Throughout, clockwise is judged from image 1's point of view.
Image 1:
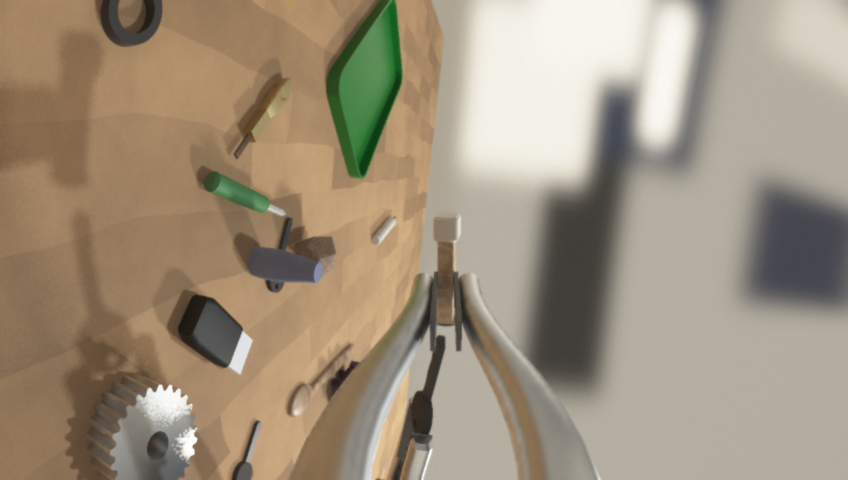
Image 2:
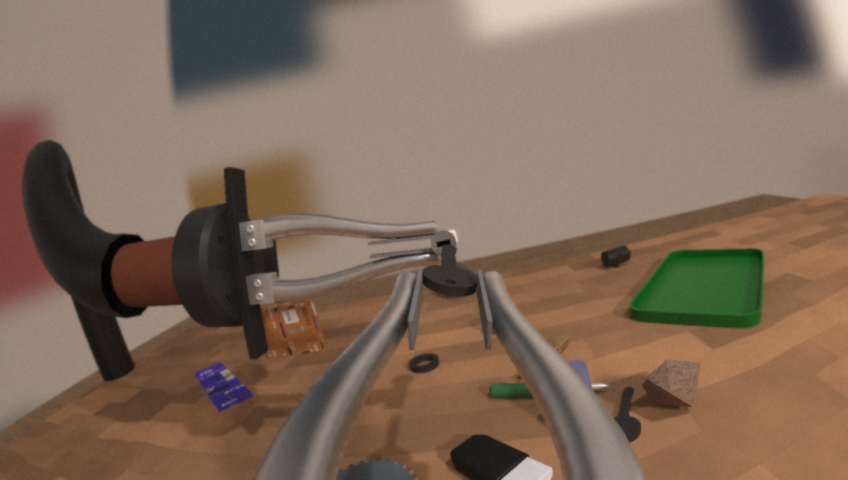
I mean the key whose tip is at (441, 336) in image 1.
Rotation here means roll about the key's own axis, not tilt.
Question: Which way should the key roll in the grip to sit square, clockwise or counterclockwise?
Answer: clockwise
